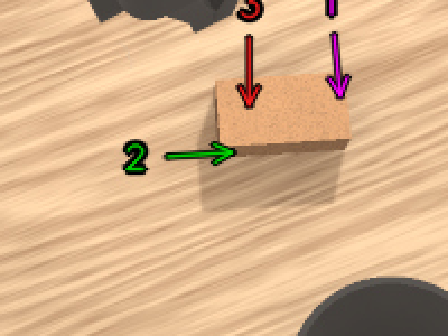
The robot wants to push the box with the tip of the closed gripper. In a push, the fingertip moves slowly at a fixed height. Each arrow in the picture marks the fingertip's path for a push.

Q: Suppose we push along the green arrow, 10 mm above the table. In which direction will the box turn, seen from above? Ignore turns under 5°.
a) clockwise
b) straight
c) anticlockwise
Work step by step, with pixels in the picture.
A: The push goes from [167, 156] to [231, 152].
In the picture, it goes mostly right.
The center of mass is at [280, 115].
The push's line passes below the center of mass.
Pushing right, below the center of mass, turns it counterclockwise.
Answer: c
